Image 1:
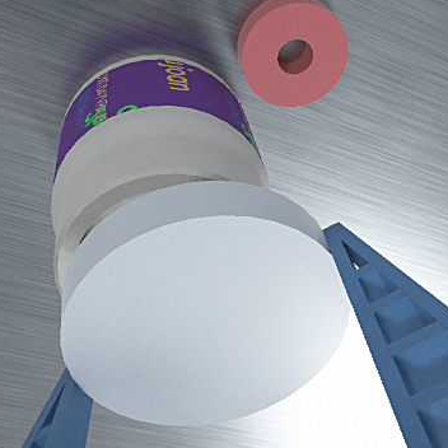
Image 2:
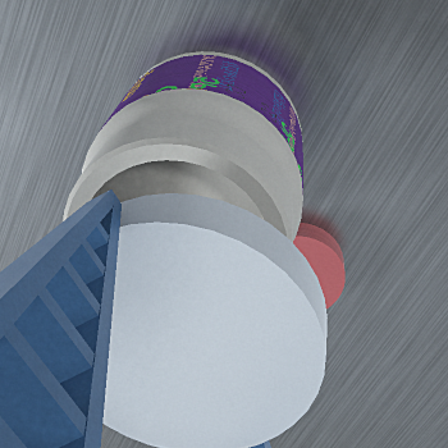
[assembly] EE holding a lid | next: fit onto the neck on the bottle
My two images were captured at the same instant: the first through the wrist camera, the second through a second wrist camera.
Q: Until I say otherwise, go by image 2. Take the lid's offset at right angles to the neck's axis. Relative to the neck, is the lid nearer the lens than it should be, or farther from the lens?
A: Farther

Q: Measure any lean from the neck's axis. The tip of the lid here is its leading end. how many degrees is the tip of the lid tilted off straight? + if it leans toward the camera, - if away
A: +3°

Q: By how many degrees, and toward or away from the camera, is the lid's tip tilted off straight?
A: 3 degrees, toward the camera.

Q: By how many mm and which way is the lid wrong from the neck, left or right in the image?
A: 6.7 mm right

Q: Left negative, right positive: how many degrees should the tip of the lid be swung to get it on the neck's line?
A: -3°

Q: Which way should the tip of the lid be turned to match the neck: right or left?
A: Left

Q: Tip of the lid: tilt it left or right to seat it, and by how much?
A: Left by 3°
